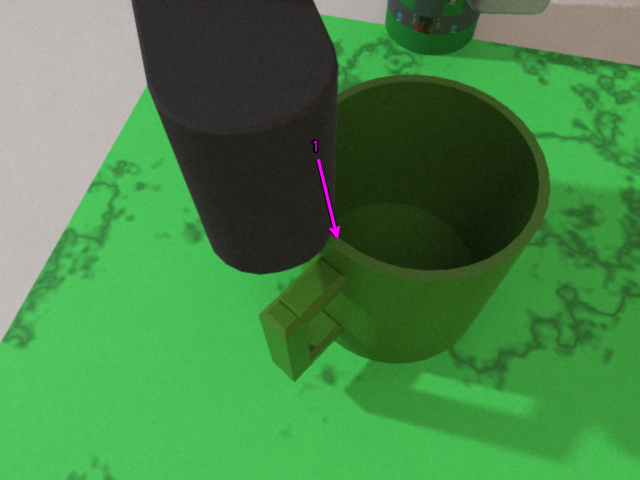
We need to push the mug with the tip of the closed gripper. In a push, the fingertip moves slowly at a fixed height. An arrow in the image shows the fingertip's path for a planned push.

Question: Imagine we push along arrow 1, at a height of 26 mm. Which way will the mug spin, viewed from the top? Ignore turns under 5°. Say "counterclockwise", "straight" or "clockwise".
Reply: counterclockwise
